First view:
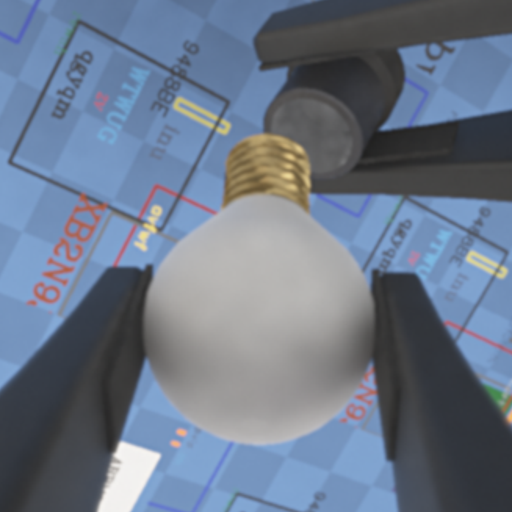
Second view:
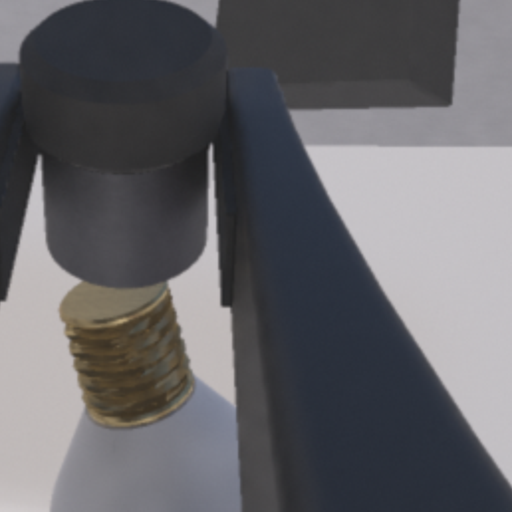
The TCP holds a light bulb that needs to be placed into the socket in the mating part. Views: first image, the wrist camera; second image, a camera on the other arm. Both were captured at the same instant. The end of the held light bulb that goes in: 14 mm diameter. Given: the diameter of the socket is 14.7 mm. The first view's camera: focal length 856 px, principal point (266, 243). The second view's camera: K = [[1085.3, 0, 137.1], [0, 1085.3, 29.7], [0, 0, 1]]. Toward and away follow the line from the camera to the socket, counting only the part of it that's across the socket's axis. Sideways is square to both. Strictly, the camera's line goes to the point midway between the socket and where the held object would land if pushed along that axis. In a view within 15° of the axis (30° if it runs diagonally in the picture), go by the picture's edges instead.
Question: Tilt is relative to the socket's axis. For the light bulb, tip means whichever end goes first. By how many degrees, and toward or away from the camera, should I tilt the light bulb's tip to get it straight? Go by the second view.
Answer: 16 degrees, toward the camera.

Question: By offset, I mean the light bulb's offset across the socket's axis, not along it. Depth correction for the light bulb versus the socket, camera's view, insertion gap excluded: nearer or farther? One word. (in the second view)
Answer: nearer

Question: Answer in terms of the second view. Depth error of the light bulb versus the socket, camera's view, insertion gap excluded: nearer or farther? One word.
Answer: farther

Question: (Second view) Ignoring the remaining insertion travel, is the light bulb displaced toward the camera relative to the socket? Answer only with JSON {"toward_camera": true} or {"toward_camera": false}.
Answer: {"toward_camera": false}

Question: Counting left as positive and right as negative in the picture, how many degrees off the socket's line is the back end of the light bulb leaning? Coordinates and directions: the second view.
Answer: -13°

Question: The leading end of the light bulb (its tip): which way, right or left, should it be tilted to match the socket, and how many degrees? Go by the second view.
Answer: Right, 13°

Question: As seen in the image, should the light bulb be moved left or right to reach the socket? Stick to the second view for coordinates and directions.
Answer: Right
